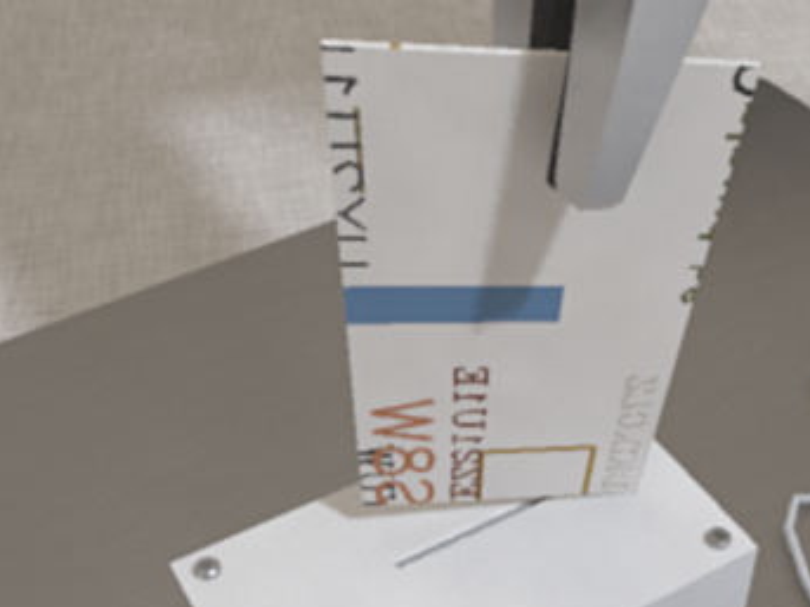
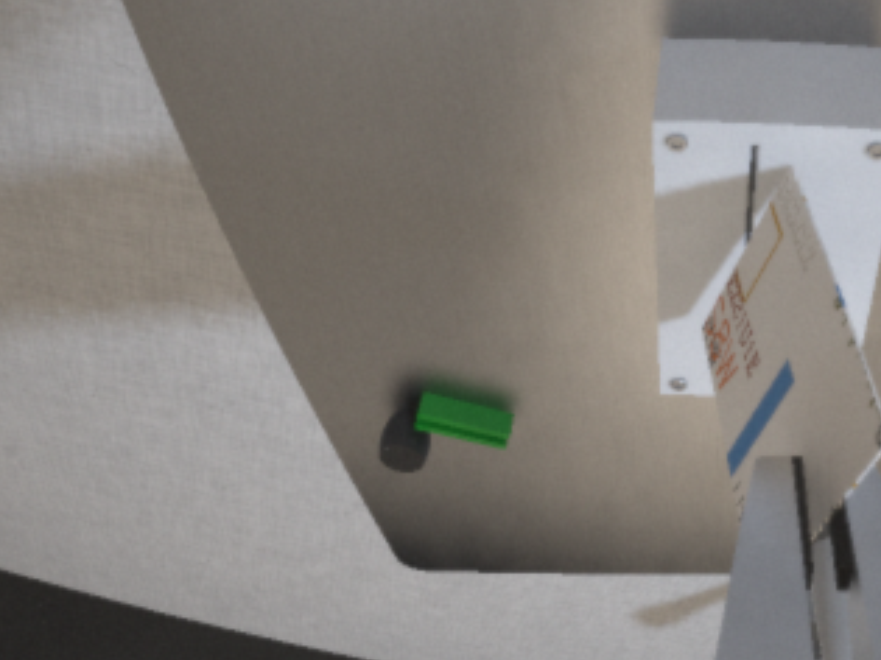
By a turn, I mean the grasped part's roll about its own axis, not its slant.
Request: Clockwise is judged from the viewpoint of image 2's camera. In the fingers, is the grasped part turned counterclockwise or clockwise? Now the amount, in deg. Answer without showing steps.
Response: Clockwise, 21.8°
